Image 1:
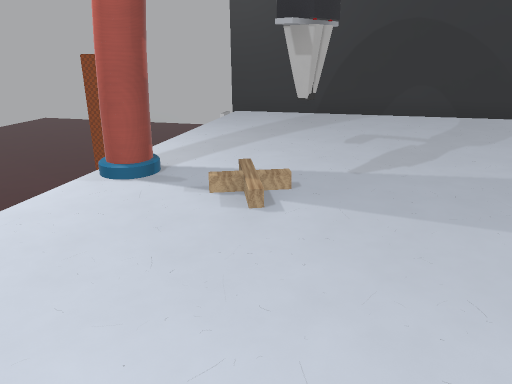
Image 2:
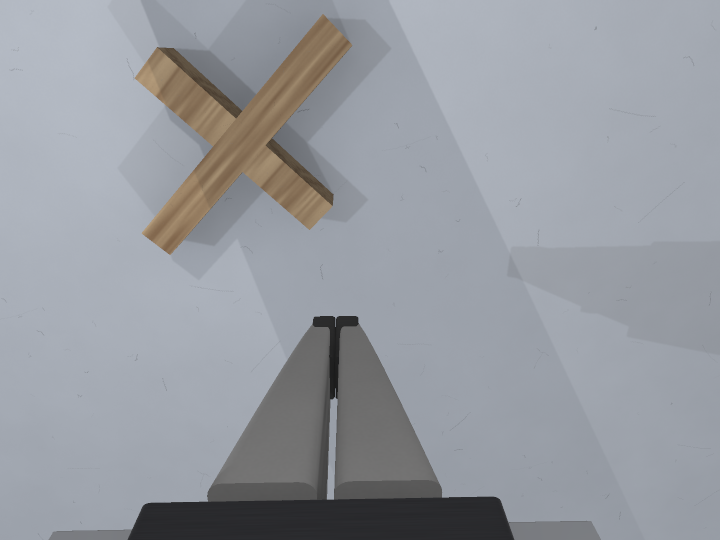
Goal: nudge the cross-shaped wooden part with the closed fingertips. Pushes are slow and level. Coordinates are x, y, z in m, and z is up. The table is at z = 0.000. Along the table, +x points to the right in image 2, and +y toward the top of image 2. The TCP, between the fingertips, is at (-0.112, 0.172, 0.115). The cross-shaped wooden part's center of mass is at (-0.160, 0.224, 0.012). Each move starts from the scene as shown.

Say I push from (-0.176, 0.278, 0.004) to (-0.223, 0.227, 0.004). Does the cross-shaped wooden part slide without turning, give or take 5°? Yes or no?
No

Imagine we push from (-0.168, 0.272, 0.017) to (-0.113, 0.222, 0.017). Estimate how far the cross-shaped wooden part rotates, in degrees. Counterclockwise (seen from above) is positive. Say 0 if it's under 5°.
-42

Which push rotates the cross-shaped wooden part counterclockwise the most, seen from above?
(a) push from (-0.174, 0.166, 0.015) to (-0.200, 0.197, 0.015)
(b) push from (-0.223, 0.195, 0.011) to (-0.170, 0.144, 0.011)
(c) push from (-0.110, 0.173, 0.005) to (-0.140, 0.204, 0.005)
(b)

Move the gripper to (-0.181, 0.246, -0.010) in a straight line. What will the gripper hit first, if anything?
The cross-shaped wooden part

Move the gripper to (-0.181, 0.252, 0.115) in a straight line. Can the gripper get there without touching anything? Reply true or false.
true

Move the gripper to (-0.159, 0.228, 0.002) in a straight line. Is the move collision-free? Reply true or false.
false

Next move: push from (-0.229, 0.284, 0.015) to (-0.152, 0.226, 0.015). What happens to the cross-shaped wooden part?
It slides, and turns clockwise by about 10° (seen from above).

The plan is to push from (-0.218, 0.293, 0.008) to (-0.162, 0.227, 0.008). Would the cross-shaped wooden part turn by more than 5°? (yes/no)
no

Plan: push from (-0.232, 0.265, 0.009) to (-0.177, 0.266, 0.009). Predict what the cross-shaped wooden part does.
It slides, and turns clockwise by about 25° (seen from above).
